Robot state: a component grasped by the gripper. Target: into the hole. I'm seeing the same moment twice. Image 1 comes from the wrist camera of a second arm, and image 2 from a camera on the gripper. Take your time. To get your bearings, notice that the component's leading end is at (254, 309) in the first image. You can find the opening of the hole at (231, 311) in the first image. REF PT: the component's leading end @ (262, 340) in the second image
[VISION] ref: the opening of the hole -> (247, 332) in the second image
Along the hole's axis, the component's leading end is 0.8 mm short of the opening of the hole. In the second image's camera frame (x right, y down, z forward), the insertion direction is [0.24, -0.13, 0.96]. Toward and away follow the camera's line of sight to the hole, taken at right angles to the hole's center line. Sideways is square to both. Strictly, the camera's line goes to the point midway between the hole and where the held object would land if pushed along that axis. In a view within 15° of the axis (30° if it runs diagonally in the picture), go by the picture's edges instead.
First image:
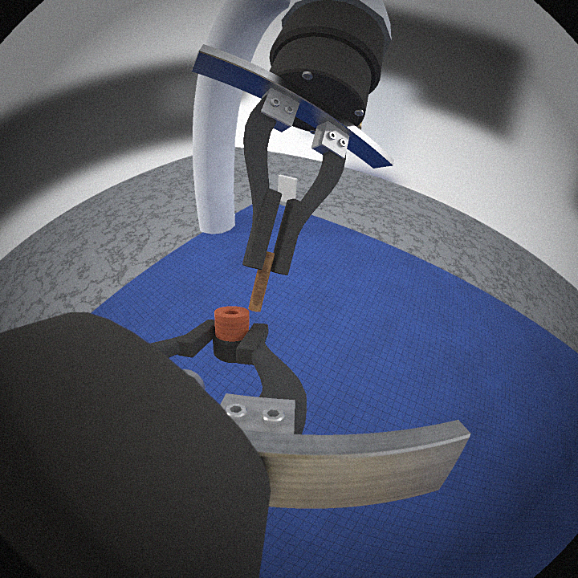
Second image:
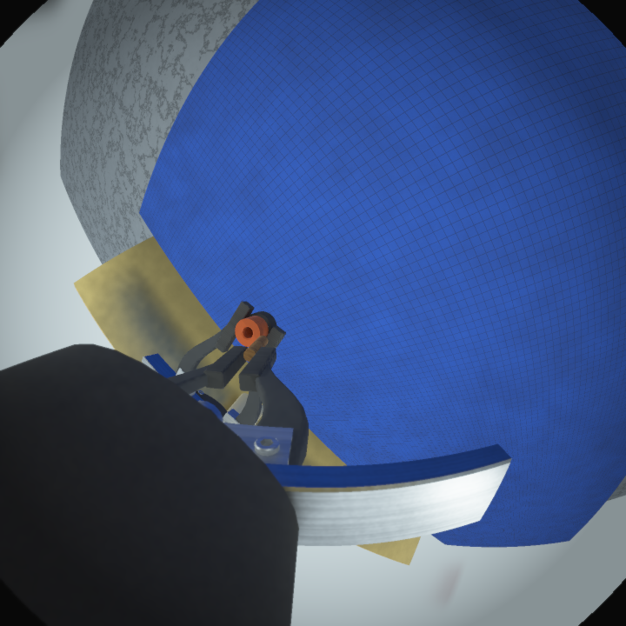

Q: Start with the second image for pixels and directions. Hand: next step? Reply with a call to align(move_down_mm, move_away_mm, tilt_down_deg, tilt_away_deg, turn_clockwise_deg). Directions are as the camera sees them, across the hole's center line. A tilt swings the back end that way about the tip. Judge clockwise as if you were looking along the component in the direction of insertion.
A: align(-8.0, 7.8, -6, 11, 0)
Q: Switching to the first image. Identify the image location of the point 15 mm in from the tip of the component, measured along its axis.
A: (261, 280)
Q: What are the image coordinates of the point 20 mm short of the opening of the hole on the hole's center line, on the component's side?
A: (231, 270)
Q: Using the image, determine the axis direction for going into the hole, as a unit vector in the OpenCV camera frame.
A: [-0.06, 0.97, 0.23]
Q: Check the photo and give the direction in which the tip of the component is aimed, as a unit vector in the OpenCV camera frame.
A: [-0.25, 0.96, 0.11]
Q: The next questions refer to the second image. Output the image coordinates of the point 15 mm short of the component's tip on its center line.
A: (256, 347)
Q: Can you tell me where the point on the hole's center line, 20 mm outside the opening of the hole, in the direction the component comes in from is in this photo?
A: (229, 340)
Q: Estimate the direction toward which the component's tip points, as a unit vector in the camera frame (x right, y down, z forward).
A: [0.02, -0.14, 0.99]
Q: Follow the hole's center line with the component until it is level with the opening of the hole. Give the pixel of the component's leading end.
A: (263, 340)
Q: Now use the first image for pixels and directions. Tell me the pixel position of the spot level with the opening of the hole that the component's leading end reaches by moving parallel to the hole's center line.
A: (254, 311)
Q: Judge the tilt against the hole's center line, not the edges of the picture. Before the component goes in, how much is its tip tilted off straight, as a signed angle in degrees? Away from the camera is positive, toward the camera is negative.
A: -5°
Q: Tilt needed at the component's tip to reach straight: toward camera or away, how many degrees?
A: Away, 5°
